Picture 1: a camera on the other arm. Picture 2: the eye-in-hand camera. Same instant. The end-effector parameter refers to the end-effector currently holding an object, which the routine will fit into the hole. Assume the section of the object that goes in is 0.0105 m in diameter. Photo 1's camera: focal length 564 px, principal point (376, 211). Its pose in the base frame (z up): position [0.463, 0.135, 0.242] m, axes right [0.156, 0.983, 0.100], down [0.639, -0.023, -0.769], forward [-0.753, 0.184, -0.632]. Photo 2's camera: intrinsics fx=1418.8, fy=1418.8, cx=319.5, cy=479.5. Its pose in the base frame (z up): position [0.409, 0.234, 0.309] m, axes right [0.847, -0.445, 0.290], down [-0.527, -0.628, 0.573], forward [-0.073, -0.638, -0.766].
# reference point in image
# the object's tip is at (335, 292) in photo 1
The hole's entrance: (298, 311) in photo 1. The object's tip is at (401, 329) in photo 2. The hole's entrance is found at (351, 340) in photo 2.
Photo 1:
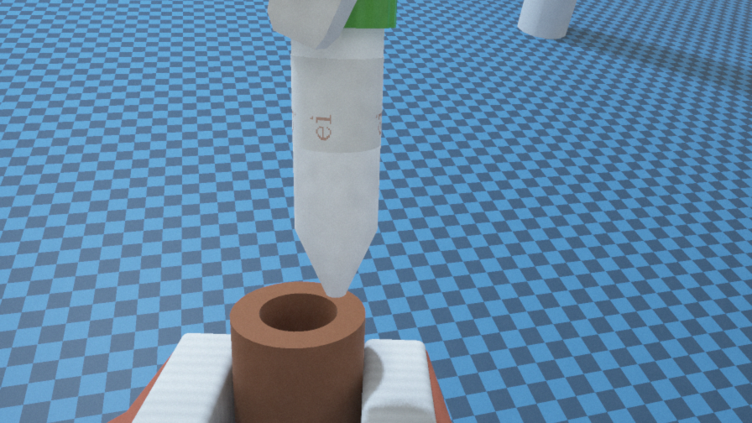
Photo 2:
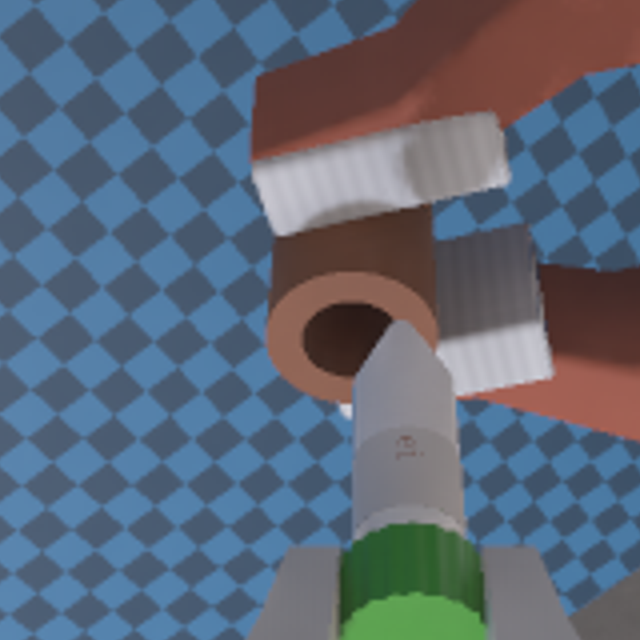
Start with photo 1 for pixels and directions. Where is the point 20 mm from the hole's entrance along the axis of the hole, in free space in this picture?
(297, 181)
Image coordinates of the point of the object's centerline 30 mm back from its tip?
(337, 58)
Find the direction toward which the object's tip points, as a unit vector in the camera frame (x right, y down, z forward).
[-0.03, 0.94, 0.34]
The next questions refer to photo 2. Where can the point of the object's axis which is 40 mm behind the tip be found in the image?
(412, 626)
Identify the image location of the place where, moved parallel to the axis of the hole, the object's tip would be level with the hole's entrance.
(400, 289)
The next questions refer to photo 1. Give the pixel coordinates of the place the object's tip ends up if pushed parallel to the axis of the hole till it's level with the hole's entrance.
(335, 338)
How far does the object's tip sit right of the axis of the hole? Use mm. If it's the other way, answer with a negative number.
5.1
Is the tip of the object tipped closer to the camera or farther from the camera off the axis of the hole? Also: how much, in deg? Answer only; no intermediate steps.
Farther, 1 degree
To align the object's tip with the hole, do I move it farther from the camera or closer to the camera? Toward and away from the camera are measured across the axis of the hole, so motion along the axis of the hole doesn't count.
Farther
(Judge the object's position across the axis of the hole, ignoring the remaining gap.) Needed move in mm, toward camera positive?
-7.7 mm
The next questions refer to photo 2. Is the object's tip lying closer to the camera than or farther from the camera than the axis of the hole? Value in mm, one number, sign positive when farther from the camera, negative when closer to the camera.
-7.5
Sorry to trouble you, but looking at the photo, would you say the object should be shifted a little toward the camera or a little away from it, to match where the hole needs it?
away
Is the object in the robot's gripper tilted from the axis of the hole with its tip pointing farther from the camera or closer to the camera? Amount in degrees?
0 degrees
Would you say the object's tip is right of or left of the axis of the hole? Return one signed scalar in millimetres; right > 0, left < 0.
5.5
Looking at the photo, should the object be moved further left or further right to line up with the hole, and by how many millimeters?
Further left, 5.5 mm
